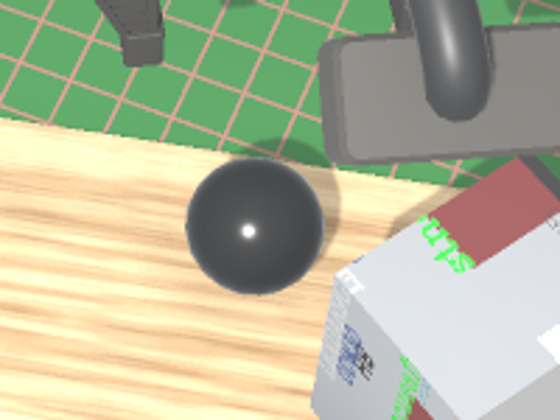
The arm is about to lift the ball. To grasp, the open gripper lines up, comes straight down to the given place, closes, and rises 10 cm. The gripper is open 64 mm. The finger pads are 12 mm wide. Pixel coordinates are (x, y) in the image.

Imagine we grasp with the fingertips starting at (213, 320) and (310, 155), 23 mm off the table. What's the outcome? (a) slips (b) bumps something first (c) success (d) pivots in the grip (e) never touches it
c
